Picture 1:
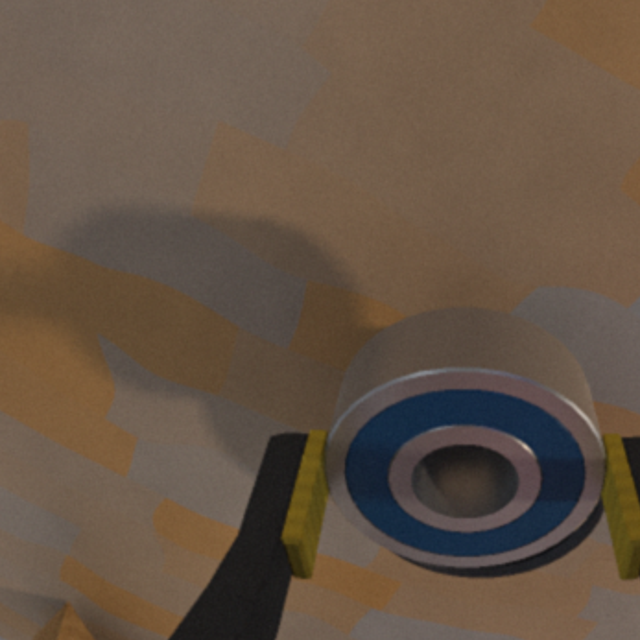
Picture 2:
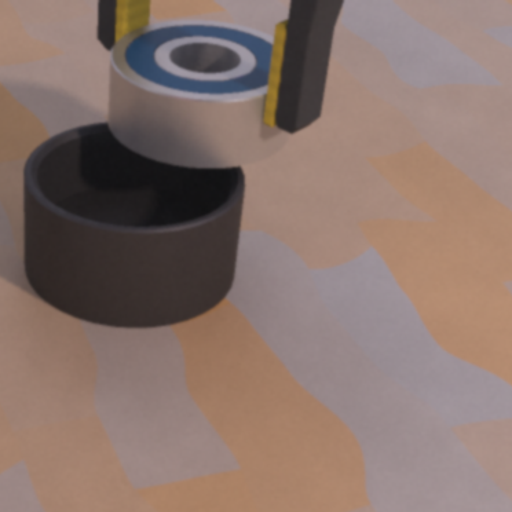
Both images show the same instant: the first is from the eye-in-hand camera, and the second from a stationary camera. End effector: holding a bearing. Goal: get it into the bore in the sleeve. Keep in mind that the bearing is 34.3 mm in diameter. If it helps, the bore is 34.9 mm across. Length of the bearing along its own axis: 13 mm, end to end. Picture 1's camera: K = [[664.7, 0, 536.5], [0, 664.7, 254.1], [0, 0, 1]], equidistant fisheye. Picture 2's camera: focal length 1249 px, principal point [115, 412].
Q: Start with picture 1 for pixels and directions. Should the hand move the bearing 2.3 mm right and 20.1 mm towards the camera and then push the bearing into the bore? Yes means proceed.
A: No. That move goes the wrong way. Shift the bearing 2.3 mm right and 20.1 mm away from the camera. Then push it straight in.
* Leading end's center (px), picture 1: [465, 415]
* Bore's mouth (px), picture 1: [482, 506]
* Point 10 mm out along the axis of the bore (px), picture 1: [484, 555]
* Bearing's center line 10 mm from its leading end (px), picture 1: [465, 467]
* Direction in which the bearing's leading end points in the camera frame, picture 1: [-0.09, -0.44, 0.90]
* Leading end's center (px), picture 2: [199, 122]
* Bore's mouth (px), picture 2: [134, 171]
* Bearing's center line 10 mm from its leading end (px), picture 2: [203, 72]
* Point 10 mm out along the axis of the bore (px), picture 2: [137, 120]
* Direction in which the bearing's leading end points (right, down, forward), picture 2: [-0.04, 0.76, 0.64]
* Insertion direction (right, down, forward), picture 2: [-0.04, 0.76, 0.64]
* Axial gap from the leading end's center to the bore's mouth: 1.7 mm
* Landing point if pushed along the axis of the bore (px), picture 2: [198, 131]
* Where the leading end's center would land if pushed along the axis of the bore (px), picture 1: [465, 407]
